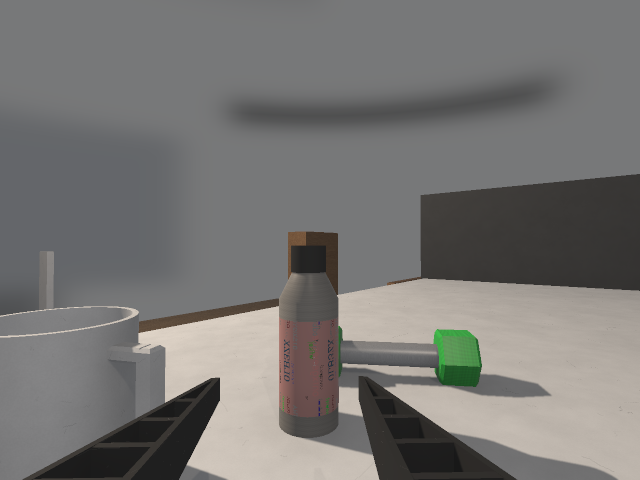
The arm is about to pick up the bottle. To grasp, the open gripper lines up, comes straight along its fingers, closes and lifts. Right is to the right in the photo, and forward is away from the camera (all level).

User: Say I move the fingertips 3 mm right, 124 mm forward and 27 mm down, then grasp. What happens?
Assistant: It's held firmly, and lifts cleanly.

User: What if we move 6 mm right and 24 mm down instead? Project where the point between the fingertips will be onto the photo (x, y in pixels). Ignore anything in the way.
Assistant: (304, 444)

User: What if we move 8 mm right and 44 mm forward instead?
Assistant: (310, 355)

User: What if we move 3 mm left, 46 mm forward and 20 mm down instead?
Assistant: (291, 389)

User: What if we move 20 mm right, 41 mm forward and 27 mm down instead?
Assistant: (333, 407)

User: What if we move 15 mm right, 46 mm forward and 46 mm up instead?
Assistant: (323, 272)

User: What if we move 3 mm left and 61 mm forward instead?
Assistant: (293, 347)

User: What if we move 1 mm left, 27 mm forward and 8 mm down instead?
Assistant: (292, 382)

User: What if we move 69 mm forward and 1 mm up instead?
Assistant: (299, 341)
